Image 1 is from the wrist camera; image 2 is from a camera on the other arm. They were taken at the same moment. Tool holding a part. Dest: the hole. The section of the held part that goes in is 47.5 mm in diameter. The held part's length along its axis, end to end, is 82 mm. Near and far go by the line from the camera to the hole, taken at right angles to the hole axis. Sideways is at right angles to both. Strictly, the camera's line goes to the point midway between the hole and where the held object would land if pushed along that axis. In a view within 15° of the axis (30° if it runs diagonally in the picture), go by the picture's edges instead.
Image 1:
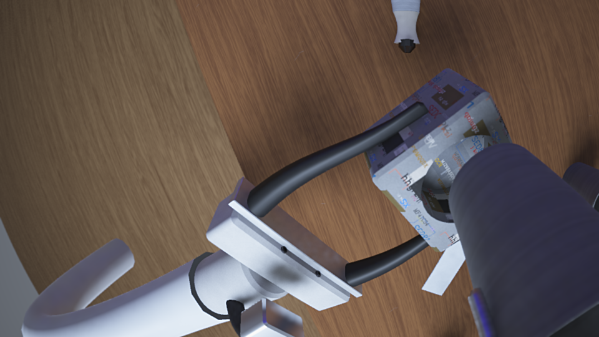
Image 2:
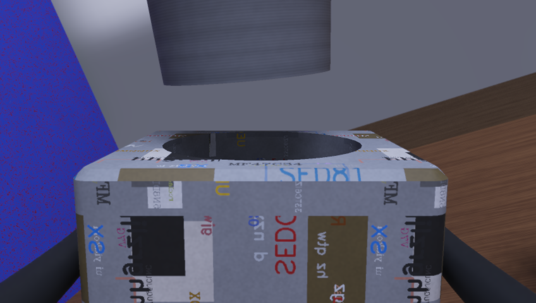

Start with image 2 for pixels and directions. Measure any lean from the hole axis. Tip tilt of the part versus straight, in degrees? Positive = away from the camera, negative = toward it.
+2.9°
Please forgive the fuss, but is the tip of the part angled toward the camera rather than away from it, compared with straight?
No
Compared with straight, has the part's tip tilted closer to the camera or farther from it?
Farther from the camera.
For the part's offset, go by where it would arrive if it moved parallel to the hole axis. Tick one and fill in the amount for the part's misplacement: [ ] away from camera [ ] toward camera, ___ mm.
Away from camera, 8.0 mm
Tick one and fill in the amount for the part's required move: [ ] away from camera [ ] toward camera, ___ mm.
Toward camera, 8.0 mm
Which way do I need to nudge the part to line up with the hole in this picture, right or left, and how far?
Right, 4.1 mm
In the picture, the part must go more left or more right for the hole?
More right
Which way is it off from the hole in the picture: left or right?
Left
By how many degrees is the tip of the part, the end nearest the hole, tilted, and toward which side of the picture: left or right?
5.0° to the right
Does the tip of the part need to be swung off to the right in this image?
No.
